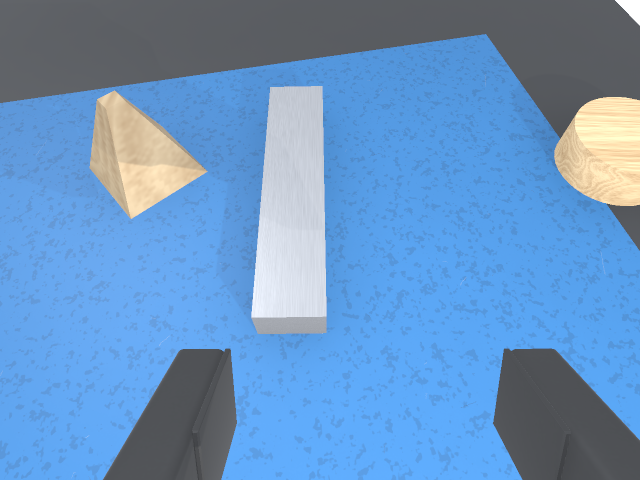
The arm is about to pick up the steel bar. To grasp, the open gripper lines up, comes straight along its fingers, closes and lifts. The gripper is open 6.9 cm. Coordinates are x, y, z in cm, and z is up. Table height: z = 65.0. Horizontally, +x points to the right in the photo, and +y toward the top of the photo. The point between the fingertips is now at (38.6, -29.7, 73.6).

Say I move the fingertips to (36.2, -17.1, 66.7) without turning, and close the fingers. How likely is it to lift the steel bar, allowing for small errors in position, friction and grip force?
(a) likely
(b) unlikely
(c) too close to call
a

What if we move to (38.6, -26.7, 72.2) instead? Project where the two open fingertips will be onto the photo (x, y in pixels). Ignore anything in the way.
(252, 301) and (462, 300)
